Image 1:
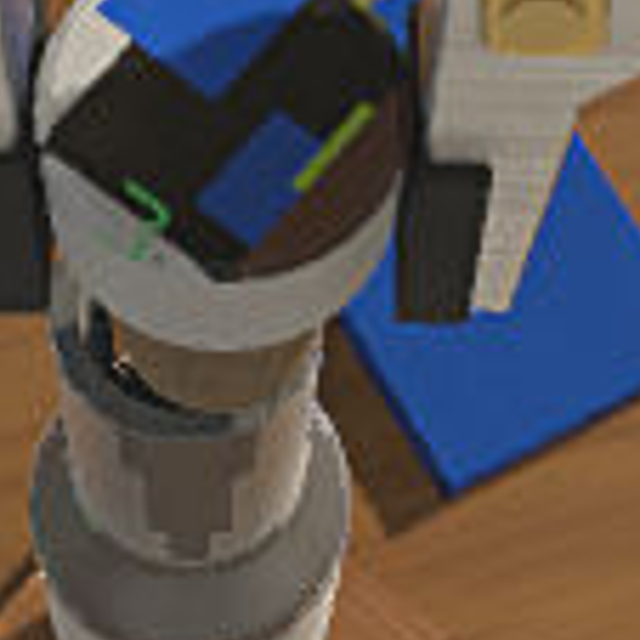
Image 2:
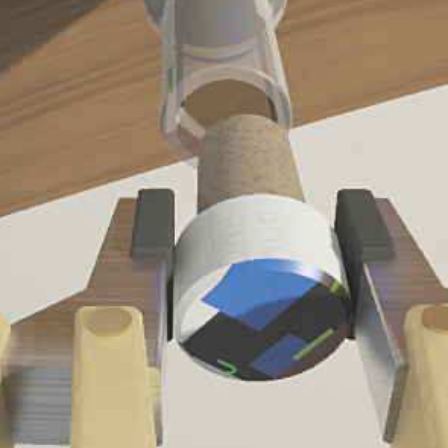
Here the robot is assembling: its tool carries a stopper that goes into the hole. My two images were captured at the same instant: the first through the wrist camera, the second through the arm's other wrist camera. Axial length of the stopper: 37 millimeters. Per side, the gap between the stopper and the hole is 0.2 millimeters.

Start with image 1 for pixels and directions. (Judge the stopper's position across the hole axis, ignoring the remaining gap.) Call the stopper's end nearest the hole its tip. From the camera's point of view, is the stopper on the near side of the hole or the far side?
The near side.

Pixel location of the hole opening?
(185, 309)

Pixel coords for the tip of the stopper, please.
(219, 319)

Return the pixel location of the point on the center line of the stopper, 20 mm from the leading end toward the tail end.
(222, 212)

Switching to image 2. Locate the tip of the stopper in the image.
(244, 153)

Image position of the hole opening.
(226, 123)

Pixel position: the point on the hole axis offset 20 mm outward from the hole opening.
(234, 202)

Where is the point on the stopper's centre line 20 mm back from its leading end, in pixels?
(254, 238)

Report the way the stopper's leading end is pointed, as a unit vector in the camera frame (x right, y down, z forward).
[-0.02, -0.67, 0.75]

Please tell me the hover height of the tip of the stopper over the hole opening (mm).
5

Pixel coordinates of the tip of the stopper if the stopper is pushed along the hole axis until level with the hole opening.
(242, 136)

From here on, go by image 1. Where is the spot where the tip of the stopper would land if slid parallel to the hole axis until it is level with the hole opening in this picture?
(219, 341)
